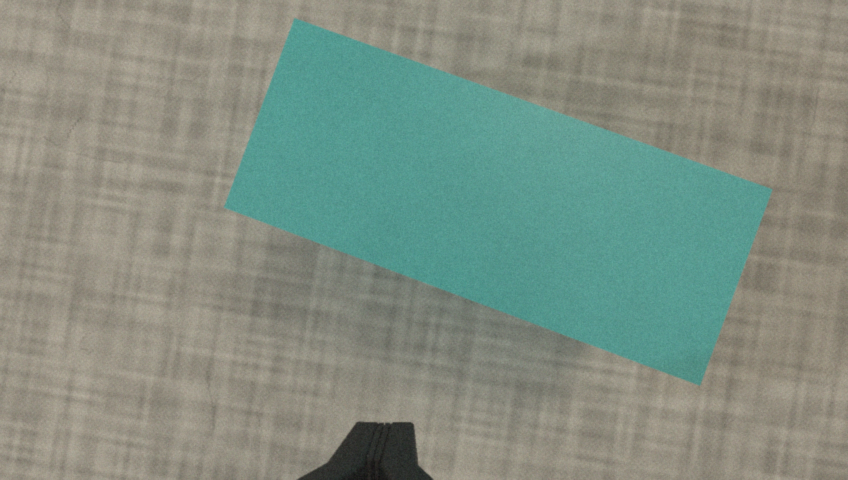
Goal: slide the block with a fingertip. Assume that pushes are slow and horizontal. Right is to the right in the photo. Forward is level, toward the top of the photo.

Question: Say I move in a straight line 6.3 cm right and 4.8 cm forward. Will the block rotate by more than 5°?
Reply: Yes
